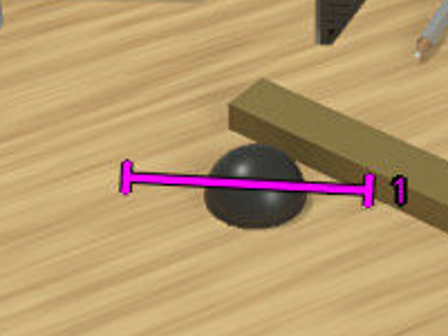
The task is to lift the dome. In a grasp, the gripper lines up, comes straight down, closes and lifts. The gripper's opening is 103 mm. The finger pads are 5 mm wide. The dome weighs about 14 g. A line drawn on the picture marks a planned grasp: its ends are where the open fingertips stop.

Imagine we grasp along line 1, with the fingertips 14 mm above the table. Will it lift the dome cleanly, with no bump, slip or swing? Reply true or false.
false
